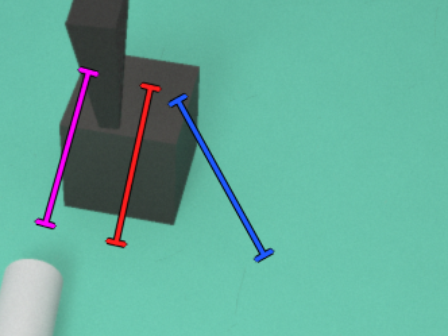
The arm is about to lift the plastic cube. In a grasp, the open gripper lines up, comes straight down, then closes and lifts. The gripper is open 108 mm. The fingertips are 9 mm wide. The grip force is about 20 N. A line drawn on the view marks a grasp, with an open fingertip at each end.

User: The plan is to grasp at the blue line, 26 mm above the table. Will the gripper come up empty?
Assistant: Yes.
